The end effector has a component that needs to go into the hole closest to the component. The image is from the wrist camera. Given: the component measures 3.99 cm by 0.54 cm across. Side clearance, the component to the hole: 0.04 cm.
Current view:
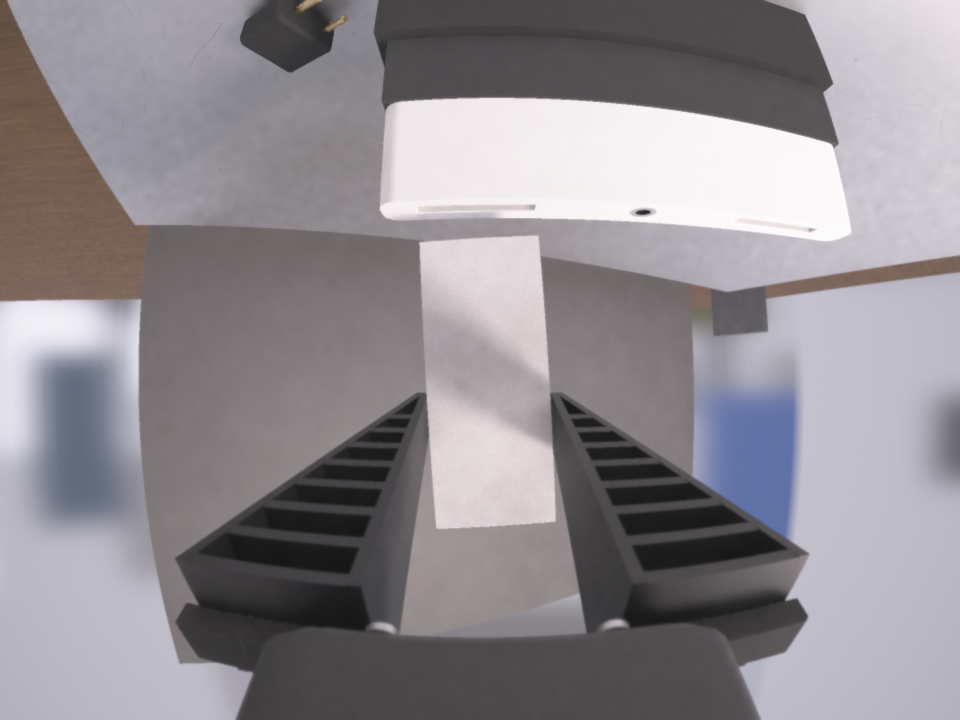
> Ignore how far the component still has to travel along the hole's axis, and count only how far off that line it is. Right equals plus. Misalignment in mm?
1.1 mm

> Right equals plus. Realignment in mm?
-1.1 mm

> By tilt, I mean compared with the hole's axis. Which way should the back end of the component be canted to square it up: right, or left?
It should be canted left.

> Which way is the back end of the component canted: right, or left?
It's canted right.
